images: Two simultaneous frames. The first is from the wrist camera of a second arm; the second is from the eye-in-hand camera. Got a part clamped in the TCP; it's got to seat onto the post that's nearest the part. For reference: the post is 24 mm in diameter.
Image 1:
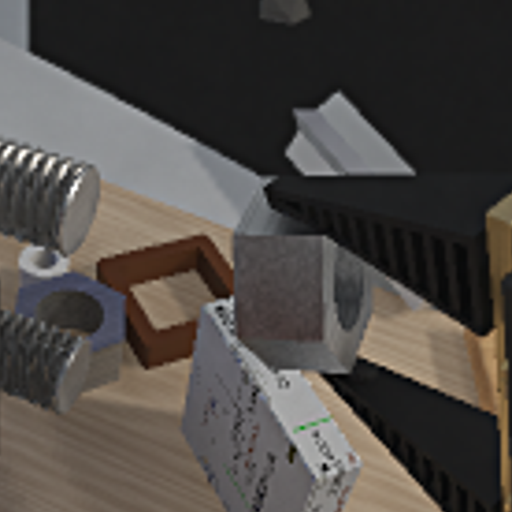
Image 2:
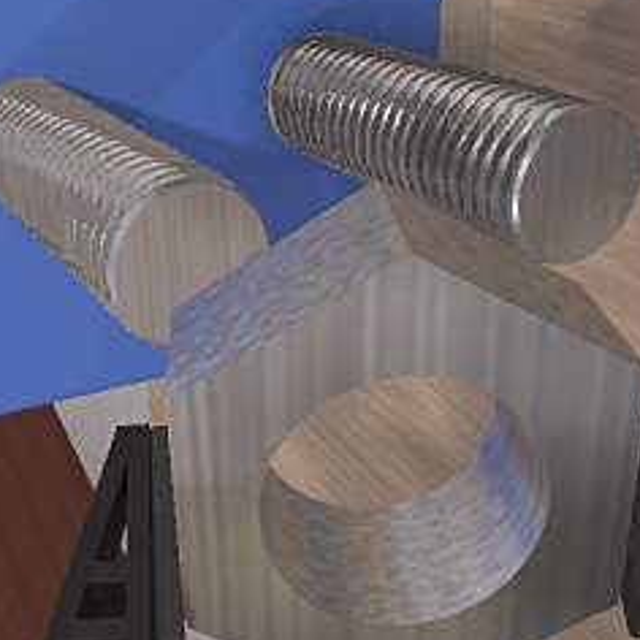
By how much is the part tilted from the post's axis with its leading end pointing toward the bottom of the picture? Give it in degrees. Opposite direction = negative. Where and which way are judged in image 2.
-2
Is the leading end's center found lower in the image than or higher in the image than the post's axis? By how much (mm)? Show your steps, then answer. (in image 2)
Leading end at [372, 402], post at [193, 267]
Gap along the axis ≈ 47.0 mm
Pushed straight on, it lands at [194, 267]
Its miss has a component of 0.4 px toward the bottom of the picture
Scale that way ≈ 7.45 px/mm
Offset = 0.4 / 7.45 = 0.1 mm
Answer: 0.1 mm lower
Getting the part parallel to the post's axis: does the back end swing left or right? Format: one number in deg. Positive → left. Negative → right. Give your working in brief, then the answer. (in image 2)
Leading end at [372, 402]
20 mm back along its center line: [403, 506]
If it were straight, that would be at [489, 491]
The difference has a component of 77.8 px left
At about 10.31 px/mm, that's 77.8 / 10.31 = 7.5 mm
Its back end leans asin(7.5 / 20) = 22° that way, so its leading end points right
Answer: -22
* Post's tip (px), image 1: [82, 212]
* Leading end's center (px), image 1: [265, 274]
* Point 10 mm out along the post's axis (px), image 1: [120, 224]
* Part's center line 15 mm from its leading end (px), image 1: [327, 276]
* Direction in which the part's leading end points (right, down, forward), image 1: [-0.87, -0.05, 0.50]
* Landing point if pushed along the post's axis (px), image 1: [82, 212]
